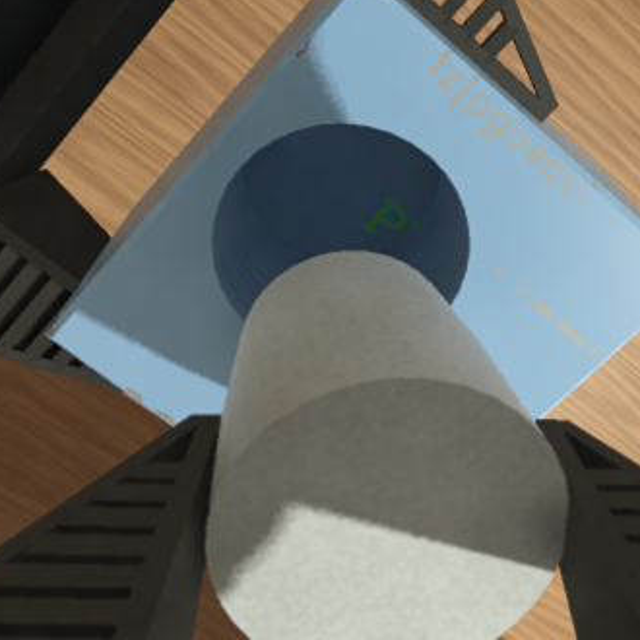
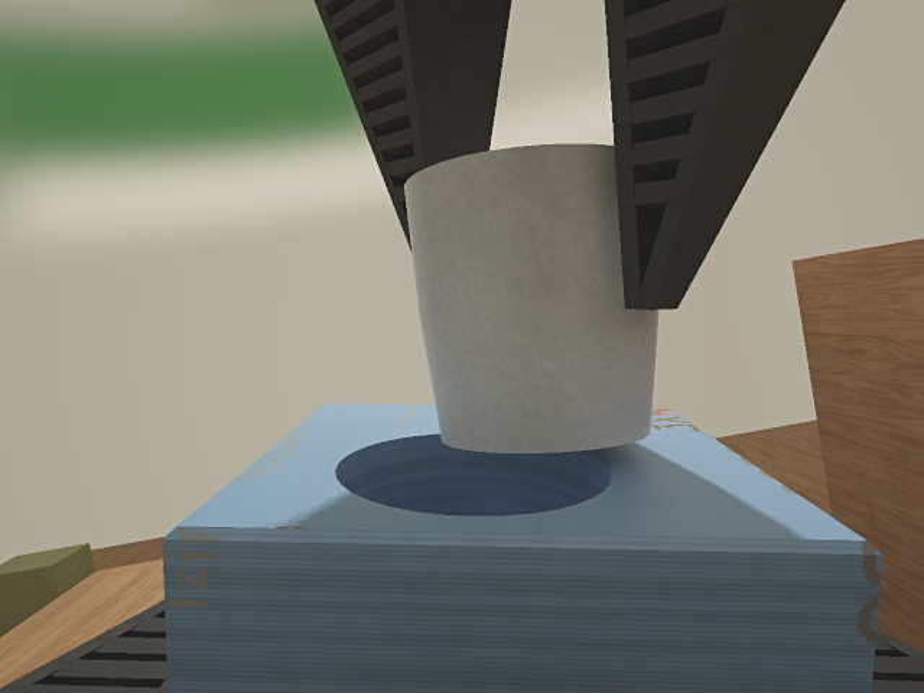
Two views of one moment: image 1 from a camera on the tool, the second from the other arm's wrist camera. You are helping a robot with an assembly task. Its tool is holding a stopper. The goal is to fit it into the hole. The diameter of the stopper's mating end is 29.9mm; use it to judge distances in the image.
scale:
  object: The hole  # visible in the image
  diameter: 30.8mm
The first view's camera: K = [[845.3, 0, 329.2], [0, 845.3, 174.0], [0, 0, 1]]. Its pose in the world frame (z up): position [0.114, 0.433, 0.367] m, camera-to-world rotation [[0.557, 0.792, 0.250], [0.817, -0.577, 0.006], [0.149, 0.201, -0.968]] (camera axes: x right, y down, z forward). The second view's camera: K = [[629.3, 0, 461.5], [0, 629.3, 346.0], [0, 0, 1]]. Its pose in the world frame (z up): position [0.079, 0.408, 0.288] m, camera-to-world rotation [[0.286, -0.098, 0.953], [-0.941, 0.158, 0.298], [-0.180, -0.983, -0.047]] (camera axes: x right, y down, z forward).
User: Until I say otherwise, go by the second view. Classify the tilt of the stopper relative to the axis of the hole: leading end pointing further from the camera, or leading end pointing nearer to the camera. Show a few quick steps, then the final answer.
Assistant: If it were straight, the stopper would be seen about 76° from end-on
It's seen about 81° from end-on
Its rear end leans 81 - 76 = 5° further from the camera, so its leading end points nearer to the camera
So: Nearer

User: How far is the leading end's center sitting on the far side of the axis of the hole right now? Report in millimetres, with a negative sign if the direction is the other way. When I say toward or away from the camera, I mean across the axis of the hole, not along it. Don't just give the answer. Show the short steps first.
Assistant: The second view: leading end at [543, 433], hole at [473, 465]
The first view: leading end at [347, 349], hole at [340, 248]
Let g be the gap along the axis, d the offset away from the second view's camera, and s the offset to the right in the second view
s ≈ 8.4 mm
In the second view it looks 4.2 mm out along the axis: 0.96 g + 0.29 d - 0.02 s = 4.2
In the first view it looks 1.0 mm across the axis (right is positive): 0.72 d - 0.69 s = 1.0
Solving: g = 1.7 mm, d = 9.4 mm
So: 9.4

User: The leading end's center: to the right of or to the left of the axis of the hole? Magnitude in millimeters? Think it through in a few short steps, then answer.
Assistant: Leading end at [543, 433], hole at [473, 465]
Gap along the axis ≈ 1.7 mm
Pushed straight in, it lands at [543, 446]
Its miss has a component of 69.8 px to the right
Scale that way ≈ 8.32 px/mm
Offset = 69.8 / 8.32 = 8.4 mm
So: 8.4 mm right

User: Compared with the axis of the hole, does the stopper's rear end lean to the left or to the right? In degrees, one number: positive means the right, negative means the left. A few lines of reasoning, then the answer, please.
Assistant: Leading end at [543, 433]
30 mm back along its center line: [530, 197]
If it were straight, that would be at [550, 193]
The difference has a component of 18.7 px to the left
At about 8.09 px/mm, that's 18.7 / 8.09 = 2.3 mm
Its rear end leans asin(2.3 / 30) = 4° that way, so its leading end points to the right
So: -4
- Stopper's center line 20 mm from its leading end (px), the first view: [371, 452]
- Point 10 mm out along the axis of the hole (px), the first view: [339, 285]
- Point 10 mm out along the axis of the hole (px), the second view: [474, 378]
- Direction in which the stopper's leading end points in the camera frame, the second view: [0.06, 1.00, 0.01]
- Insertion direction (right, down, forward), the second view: [-0.01, 0.99, 0.11]
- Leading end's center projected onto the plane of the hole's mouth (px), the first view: [347, 342]

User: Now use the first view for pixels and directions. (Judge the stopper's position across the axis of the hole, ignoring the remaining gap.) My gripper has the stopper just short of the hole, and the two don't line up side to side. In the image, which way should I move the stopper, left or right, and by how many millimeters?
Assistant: Left, 0.9 mm

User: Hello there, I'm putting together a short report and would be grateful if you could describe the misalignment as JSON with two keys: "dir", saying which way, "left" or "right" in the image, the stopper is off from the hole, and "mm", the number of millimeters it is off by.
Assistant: {"dir": "right", "mm": 0.9}
